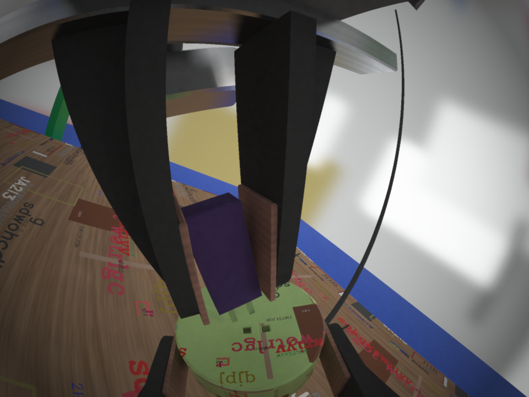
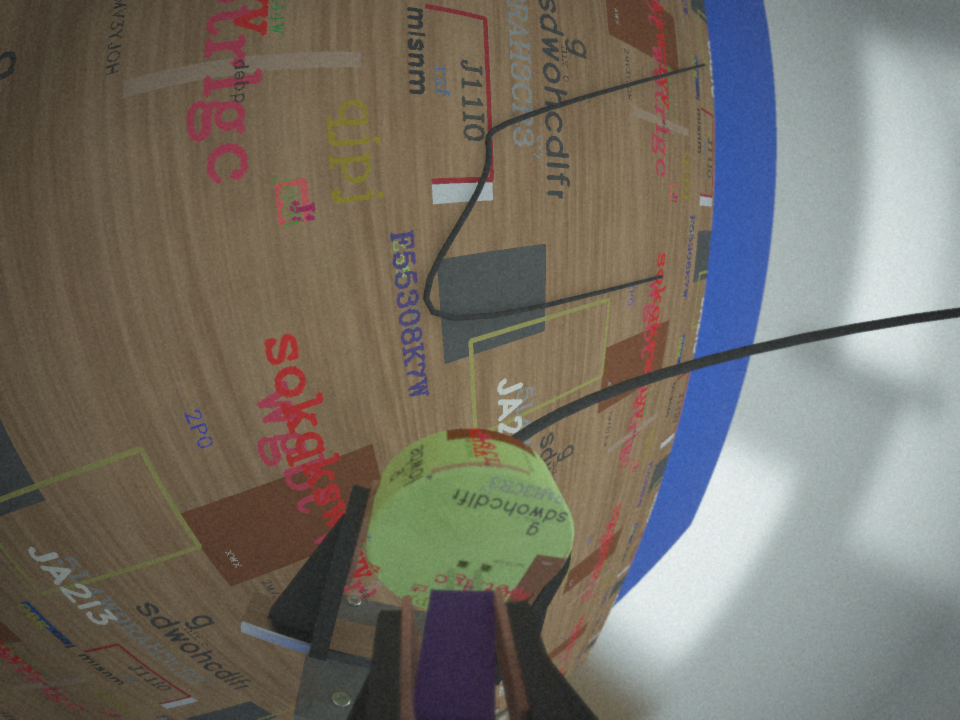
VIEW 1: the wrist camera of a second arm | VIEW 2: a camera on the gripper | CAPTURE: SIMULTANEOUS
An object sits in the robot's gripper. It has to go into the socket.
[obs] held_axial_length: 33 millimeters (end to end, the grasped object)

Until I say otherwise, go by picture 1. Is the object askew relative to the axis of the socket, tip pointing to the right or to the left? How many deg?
8° right
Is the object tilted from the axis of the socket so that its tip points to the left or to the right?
Right
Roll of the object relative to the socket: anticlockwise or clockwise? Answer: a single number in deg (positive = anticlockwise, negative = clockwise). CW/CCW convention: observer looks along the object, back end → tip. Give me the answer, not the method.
+22
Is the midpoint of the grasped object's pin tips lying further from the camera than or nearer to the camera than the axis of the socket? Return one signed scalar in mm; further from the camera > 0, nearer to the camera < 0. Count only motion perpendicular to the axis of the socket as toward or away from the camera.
+2
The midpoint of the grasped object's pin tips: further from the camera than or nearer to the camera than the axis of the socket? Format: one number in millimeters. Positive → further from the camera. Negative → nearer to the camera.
+2
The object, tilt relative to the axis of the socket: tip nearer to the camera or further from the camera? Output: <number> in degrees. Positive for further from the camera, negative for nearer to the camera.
+1
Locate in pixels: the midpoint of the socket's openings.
(256,329)
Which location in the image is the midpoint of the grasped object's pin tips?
(242,315)
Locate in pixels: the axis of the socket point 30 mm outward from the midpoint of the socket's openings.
(251,235)
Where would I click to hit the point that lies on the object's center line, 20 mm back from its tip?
(223,258)
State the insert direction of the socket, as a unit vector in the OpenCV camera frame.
[0.01, 0.94, 0.34]
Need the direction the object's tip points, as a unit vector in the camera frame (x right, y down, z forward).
[0.15, 0.92, 0.37]
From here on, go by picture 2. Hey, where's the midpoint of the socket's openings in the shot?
(474,567)
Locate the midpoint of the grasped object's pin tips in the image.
(465,571)
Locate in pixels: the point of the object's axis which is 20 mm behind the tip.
(459,656)
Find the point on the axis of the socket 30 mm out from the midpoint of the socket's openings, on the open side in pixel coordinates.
(496,695)
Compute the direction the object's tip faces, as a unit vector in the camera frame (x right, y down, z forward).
[0.02, -0.25, 0.97]
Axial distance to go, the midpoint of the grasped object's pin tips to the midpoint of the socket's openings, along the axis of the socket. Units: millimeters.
4 mm
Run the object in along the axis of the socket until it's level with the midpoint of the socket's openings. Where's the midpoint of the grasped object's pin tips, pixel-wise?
(463,558)
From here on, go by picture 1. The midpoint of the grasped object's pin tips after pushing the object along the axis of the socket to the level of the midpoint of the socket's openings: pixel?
(244,324)
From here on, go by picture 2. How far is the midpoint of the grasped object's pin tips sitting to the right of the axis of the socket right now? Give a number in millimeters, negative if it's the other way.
-2
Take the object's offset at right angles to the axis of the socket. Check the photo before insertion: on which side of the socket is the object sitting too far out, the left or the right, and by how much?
The left, 2 mm
